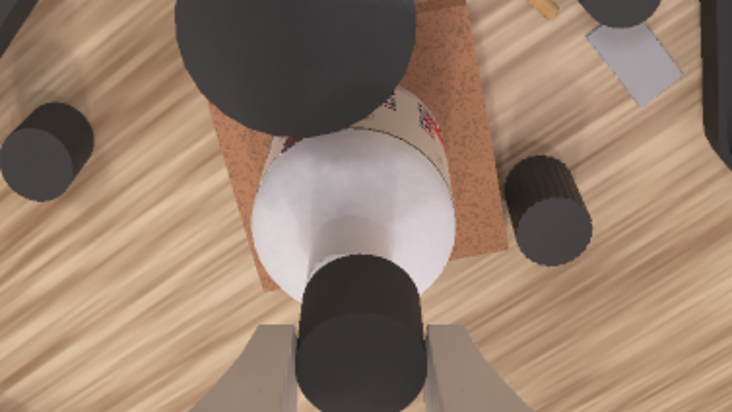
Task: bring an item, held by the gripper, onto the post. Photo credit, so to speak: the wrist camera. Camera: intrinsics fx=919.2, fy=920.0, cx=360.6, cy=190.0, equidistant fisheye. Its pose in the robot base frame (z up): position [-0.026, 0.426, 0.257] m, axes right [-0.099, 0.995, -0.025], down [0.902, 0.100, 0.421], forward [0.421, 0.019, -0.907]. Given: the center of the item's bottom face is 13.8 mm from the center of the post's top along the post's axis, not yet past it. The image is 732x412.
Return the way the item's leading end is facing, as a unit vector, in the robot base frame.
[0.04, -0.02, -1.00]
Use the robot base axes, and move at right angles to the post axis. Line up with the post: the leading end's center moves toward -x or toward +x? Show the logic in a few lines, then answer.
Move to the right ≈ -2.4 mm, along [-0.05, 1.00, 0.00]
Move away from the viewer ≈ 5.4 mm, along [1.00, 0.05, 0.00]
x: -2.4 × -0.05 + 5.4 × 1.0 = 5.5 mm
So: +x
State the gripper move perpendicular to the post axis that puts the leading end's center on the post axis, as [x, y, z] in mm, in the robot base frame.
[5.5, -2.2, 0.0]
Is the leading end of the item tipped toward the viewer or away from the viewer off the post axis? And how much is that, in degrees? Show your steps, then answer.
Leading end at (361, 306)
20 mm back along its center line: (361, 369)
If it were straight, that would be at (357, 373)
The difference has a component of 3.9 px toward the viewer
At about 5.08 px/mm, that's 3.9 / 5.08 = 0.8 mm
Its back end leans asin(0.8 / 20) = 2° that way, so its leading end points away from the viewer
So: 2° away
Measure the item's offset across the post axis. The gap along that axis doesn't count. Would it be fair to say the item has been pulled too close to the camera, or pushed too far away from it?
pulled
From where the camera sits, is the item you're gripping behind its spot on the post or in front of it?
In front
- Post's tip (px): (348, 291)
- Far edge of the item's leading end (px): (358, 355)
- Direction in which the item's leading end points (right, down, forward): [0.00, -0.39, 0.92]
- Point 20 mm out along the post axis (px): (344, 350)
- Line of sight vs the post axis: 31°
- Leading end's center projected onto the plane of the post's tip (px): (362, 267)
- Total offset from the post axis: 5.9 mm
